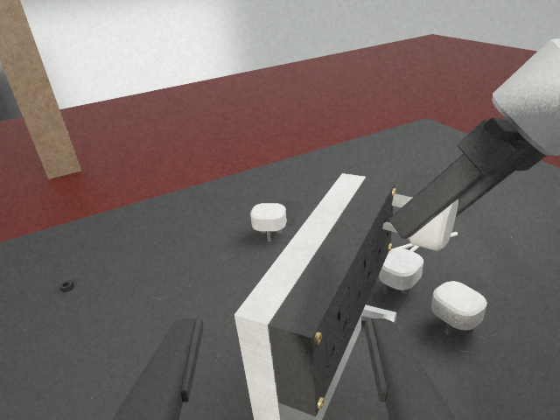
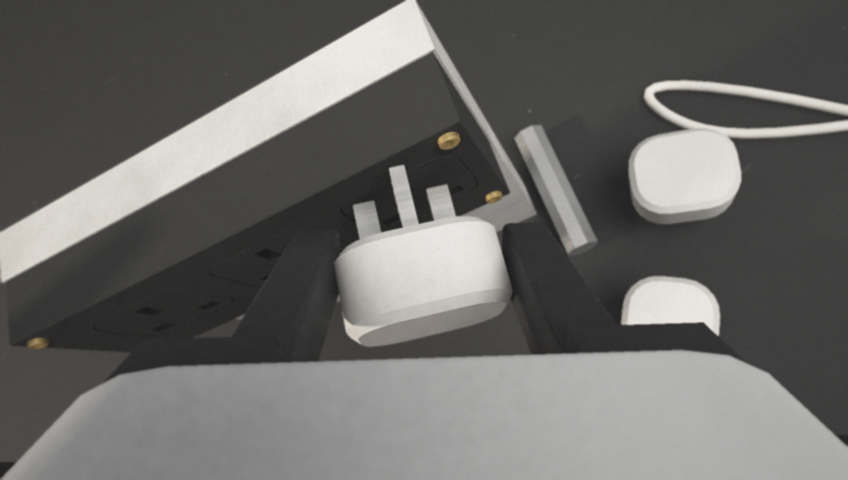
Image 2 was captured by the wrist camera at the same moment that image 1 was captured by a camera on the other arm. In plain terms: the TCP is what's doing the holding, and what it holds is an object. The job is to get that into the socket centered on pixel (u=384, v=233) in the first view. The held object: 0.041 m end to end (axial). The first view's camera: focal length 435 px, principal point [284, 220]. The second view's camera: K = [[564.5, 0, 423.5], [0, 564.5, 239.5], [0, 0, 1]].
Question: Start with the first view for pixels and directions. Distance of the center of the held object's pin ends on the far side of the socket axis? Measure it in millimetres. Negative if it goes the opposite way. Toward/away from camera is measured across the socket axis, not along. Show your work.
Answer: The first view: leading end at [391, 209], socket at [384, 233]
The second view: leading end at [398, 182], socket at [411, 197]
Let g be the gap along the axis, d the offset away from the first view's camera, and s the offset downward in the first view
s ≈ -17.6 mm
In the first view it looks 1.7 mm out along the axis: 0.98 g + 0.18 d = 1.7
In the second view it looks -2.2 mm across the axis (right is positive): 0.95 d - 0.32 s = -2.2
Solving: g = 3.2 mm, d = -8.2 mm
Final answer: -8.2

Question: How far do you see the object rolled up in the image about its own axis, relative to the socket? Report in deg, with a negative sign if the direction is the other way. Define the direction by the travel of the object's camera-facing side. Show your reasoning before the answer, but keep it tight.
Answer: Across its leading end, its midline runs from [388, 225] to [394, 194]
Matched to the socket, that would run from [389, 223] to [392, 195]
So it's rolled about 20° up in the image
Final answer: 20

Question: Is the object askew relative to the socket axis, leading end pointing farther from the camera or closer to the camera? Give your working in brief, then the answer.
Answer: If it were straight, the object would be seen about 80° from end-on
It's seen about 76° from end-on
Its rear end leans 80 - 76 = 4° closer to the camera, so its leading end points farther from the camera
Final answer: Farther

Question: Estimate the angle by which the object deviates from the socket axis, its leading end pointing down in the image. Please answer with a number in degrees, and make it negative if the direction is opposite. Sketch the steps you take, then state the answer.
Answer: Leading end at [391, 209]
30 mm back along its center line: [433, 219]
If it were straight, that would be at [434, 216]
The difference has a component of 2.8 px down in the image
At about 1.46 px/mm, that's 2.8 / 1.46 = 1.9 mm
Its rear end leans asin(1.9 / 30) = 4° that way, so its leading end points up in the image
Final answer: -4

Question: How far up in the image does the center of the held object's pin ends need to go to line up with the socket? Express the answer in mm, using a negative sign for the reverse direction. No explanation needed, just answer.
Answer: -17.6

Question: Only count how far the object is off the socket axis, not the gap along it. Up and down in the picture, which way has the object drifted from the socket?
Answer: Up

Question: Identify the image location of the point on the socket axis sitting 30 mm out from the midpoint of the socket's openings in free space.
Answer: [426, 241]

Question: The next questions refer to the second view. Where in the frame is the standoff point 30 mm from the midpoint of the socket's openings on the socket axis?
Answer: [442, 284]

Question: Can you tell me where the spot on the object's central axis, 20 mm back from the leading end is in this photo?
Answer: [414, 249]

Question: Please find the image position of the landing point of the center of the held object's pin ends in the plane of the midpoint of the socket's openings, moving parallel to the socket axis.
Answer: [395, 172]

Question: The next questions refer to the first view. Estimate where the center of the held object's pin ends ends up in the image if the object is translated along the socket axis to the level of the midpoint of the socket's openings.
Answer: [386, 208]
